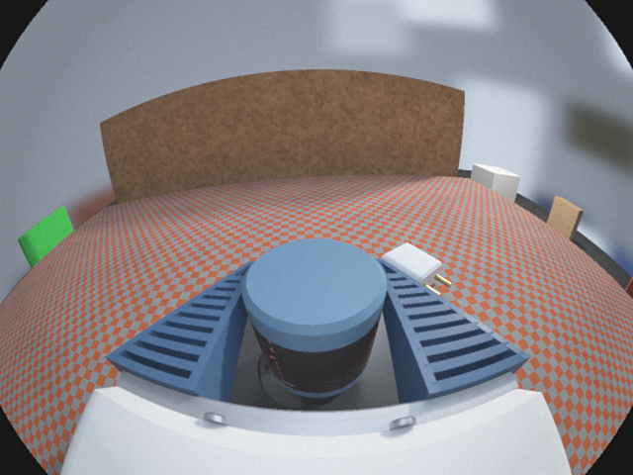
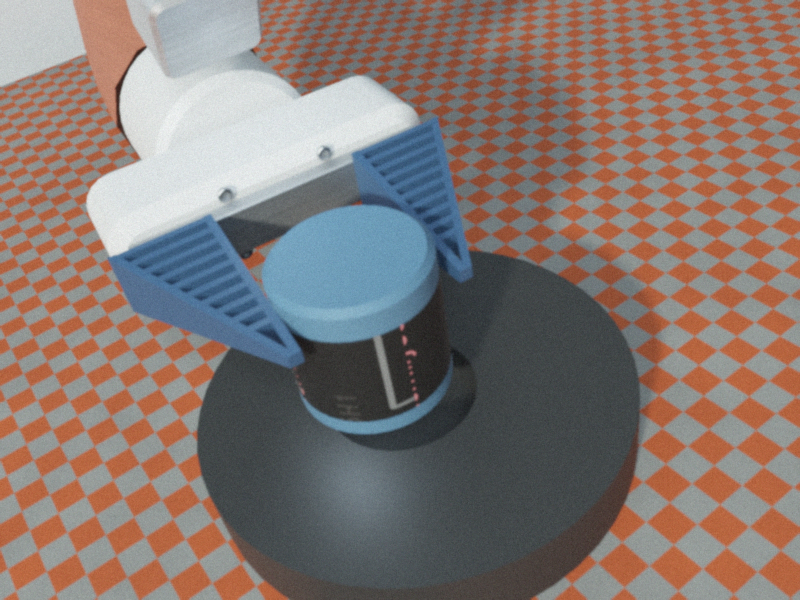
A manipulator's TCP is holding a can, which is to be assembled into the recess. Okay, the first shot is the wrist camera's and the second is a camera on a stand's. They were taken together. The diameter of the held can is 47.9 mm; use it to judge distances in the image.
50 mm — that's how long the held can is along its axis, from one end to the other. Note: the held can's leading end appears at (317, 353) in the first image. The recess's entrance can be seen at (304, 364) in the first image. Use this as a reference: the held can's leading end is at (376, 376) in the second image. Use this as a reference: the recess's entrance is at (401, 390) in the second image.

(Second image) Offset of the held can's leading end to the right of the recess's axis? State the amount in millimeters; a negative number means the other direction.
-6.5

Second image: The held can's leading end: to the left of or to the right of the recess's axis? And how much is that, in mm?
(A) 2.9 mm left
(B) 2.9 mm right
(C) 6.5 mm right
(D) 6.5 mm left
D

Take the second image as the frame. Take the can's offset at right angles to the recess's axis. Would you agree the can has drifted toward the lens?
Yes
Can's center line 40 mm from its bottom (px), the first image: (314, 293)
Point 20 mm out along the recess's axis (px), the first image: (301, 345)
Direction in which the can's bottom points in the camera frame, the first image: [0.03, 0.88, 0.48]
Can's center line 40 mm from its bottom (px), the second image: (353, 280)
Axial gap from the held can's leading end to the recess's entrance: 11.6 mm
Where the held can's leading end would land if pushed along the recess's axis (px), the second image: (383, 401)
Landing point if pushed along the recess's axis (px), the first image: (318, 364)

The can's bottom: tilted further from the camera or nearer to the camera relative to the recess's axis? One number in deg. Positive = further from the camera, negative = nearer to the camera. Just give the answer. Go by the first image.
-1

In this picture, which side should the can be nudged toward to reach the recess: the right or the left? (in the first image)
It should be nudged toward the left.

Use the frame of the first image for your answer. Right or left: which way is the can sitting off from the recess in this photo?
right
